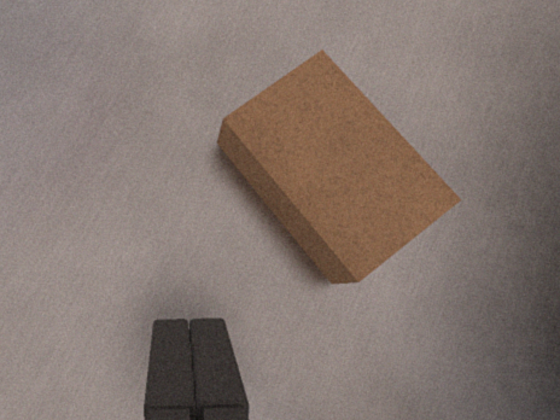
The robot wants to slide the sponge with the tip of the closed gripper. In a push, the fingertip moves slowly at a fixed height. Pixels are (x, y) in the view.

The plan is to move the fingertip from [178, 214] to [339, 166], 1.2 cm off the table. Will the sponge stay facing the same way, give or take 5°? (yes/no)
yes
